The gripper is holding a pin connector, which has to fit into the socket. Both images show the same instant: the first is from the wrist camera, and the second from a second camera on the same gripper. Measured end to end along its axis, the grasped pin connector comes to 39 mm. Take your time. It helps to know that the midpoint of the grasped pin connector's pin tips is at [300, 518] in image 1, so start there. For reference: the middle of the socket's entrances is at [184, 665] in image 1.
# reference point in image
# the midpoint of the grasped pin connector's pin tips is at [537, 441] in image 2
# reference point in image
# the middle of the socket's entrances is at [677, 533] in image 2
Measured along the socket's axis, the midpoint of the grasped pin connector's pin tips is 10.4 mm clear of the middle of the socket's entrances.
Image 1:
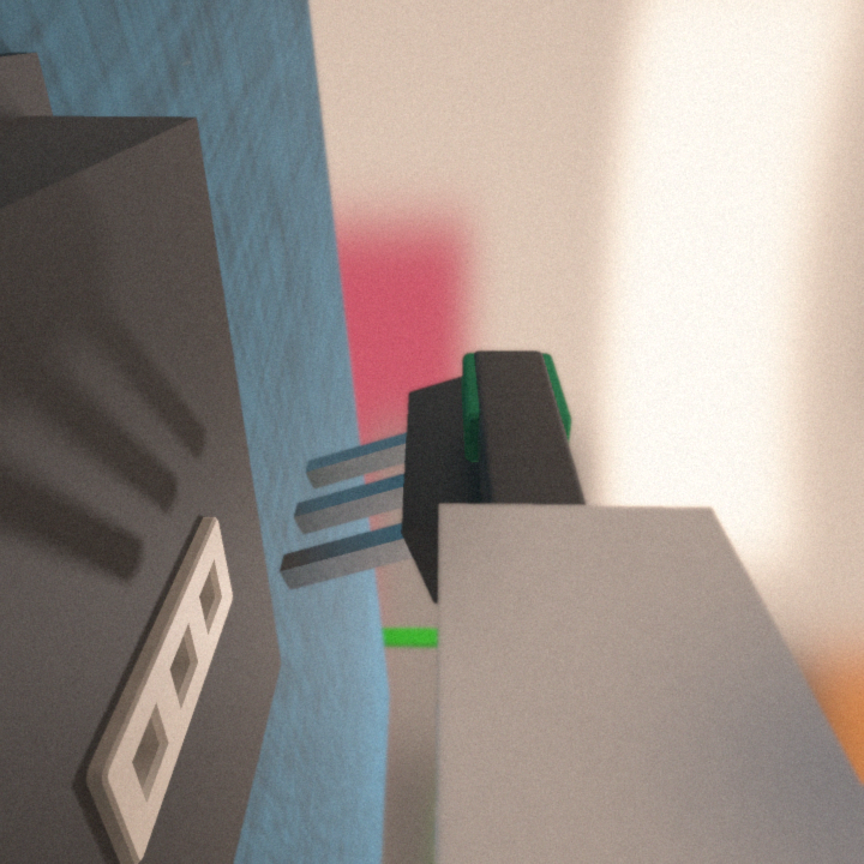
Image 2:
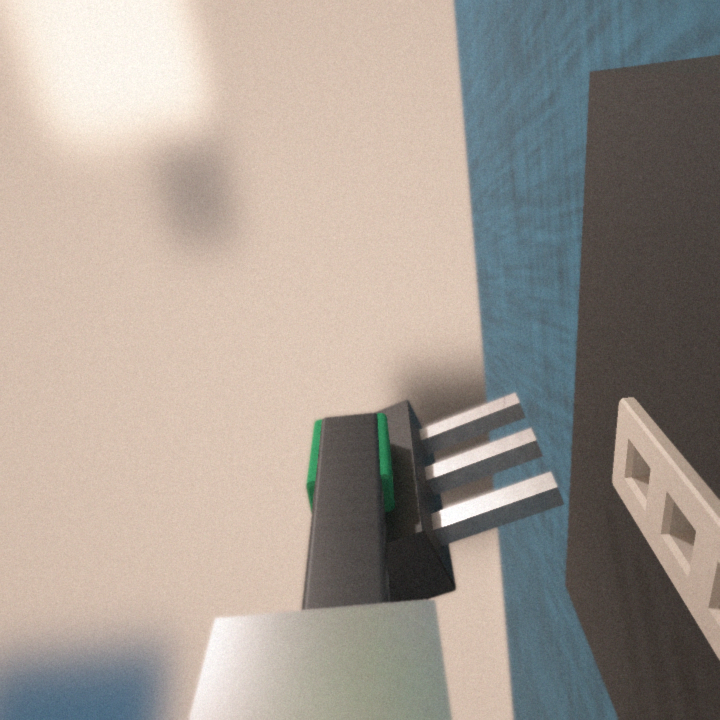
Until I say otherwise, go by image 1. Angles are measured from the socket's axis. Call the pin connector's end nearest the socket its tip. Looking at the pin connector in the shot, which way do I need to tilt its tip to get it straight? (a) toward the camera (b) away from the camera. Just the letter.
a

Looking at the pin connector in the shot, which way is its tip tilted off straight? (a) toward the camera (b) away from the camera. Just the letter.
b

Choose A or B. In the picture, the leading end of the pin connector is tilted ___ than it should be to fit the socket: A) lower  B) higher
A

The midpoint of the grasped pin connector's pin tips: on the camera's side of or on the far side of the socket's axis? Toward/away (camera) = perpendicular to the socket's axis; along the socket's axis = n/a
far side

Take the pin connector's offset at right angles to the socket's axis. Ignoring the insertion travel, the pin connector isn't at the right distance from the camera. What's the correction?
Bring it closer to the camera.
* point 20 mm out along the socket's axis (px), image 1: [343, 667]
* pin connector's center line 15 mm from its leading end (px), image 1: [390, 493]
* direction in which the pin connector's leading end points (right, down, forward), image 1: [-0.95, 0.27, 0.16]
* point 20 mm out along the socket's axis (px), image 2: [516, 547]
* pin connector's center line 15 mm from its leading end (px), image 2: [453, 472]
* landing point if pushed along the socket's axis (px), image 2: [599, 435]
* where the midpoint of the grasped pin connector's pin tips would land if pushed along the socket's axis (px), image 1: [233, 518]
